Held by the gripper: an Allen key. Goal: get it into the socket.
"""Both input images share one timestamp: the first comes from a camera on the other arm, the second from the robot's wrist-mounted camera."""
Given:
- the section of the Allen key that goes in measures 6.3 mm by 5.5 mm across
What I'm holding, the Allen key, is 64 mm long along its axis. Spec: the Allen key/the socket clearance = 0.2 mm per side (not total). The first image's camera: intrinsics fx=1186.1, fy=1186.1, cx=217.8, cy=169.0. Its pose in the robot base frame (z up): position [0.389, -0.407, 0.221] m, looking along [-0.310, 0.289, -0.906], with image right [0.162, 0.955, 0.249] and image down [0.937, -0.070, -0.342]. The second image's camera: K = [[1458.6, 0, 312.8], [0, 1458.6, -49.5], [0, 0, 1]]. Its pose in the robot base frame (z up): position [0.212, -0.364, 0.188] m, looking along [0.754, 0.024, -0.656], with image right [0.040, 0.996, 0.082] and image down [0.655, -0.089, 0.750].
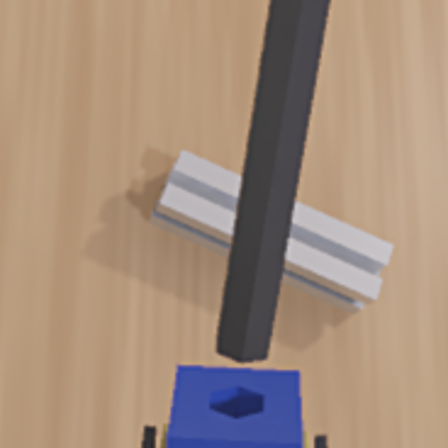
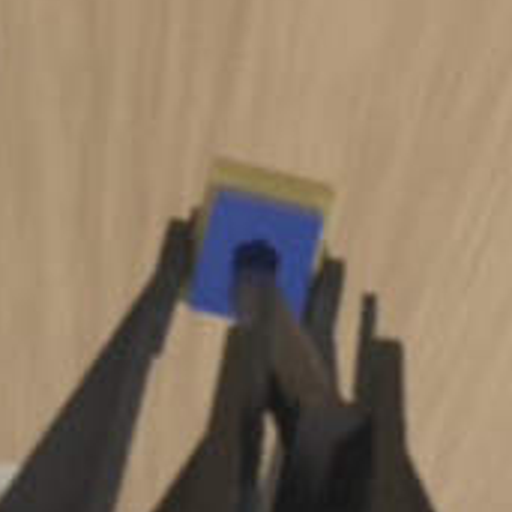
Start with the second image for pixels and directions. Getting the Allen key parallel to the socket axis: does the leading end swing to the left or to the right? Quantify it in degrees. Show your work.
Leading end at x=251, y=289
50 mm back along its center line: x=306, y=406
If it were straight, that would be at x=239, y=413
The difference has a component of 66.9 px to the right
At about 11.79 px/mm, that's 66.9 / 11.79 = 5.7 mm
Its back end leans asin(5.7 / 50) = 7° that way, so its leading end points to the left
Answer: 7° right
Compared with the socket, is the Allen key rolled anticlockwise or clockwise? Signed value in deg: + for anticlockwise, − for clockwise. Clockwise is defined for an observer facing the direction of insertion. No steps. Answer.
+1
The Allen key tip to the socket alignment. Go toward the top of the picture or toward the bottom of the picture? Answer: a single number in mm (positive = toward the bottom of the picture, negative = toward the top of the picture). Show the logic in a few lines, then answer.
Leading end at x=251, y=289, socket at x=254, y=264
Gap along the axis ≈ 7.0 mm
Pushed straight in, it lands at x=252, y=277
Its miss has a component of 13.9 px toward the bottom of the picture
Scale that way ≈ 8.12 px/mm
Offset = 13.9 / 8.12 = 1.7 mm
Answer: -1.7
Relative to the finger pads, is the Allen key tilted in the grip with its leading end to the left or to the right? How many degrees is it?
9° left
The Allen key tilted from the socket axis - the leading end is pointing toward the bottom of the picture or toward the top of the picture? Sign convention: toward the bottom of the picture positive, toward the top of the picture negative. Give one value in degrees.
+1
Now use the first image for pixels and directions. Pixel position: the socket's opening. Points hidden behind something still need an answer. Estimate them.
x=236, y=401
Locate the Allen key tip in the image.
x=240, y=351
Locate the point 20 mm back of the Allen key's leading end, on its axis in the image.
x=271, y=169
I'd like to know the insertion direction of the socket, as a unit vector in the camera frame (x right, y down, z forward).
[-0.03, 0.94, 0.34]
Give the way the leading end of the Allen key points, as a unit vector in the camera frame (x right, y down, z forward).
[-0.14, 0.94, 0.31]
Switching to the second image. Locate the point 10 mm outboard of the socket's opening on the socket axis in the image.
x=253, y=280
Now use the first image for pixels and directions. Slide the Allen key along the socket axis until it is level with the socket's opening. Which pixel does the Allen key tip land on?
x=238, y=410
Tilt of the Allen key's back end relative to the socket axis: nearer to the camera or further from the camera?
Further
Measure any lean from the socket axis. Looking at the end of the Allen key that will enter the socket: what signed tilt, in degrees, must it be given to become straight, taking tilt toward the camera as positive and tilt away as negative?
-2°
